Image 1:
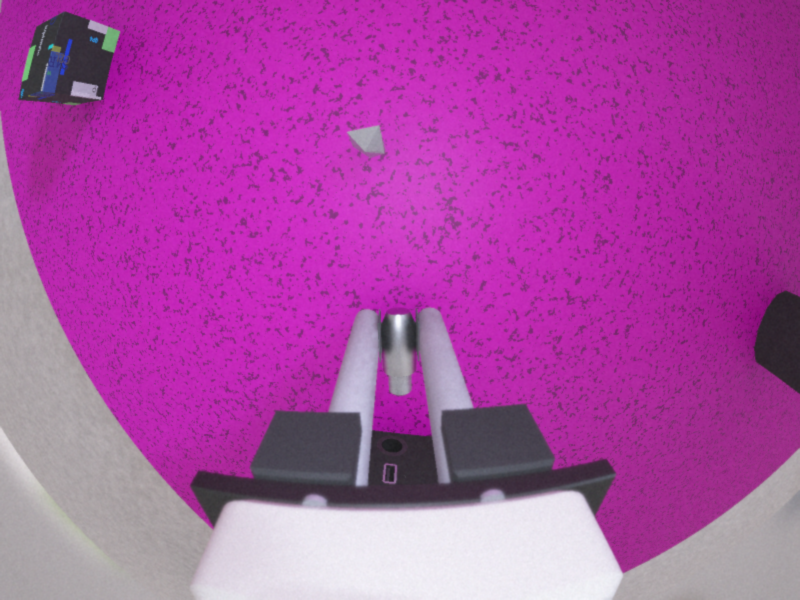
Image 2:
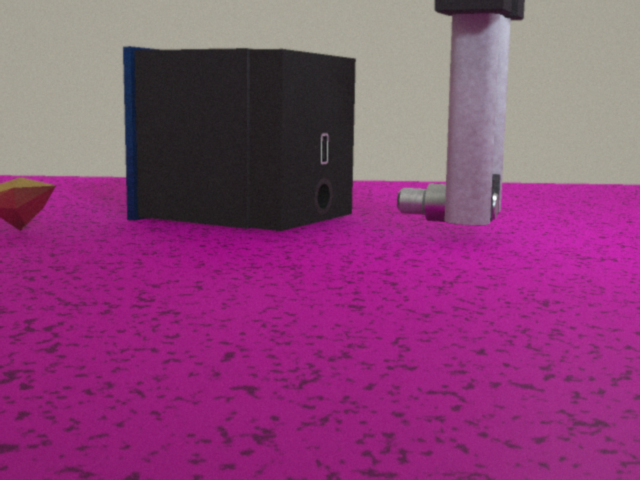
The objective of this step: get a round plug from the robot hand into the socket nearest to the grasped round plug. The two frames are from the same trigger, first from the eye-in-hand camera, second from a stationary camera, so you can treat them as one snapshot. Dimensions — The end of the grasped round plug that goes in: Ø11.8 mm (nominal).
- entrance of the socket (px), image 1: (392, 445)
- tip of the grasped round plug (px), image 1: (400, 391)
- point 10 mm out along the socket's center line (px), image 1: (394, 432)
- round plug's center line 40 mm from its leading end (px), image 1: (398, 320)
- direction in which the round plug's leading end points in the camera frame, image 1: [0.02, 0.95, 0.31]
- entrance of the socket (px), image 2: (323, 196)
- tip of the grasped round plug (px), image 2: (399, 200)
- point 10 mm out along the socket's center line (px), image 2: (342, 197)
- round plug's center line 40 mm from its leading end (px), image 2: (486, 205)
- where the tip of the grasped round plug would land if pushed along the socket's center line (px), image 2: (323, 194)
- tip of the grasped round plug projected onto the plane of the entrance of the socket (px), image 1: (392, 446)
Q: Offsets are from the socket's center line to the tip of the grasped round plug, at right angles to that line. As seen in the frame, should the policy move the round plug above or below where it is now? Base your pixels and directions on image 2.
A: Below
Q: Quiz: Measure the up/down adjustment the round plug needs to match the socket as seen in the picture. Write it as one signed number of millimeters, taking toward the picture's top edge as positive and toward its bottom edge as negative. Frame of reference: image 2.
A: -0.9 mm
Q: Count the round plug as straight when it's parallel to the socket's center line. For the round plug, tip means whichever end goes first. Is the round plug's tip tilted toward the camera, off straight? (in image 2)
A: Yes.
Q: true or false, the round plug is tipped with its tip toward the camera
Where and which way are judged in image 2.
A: true
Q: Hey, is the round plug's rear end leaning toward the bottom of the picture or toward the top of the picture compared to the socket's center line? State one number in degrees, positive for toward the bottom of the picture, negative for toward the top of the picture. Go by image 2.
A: -1
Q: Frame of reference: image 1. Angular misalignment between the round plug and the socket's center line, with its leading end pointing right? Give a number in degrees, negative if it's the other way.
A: 8
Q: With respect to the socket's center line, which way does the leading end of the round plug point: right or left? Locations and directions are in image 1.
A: right
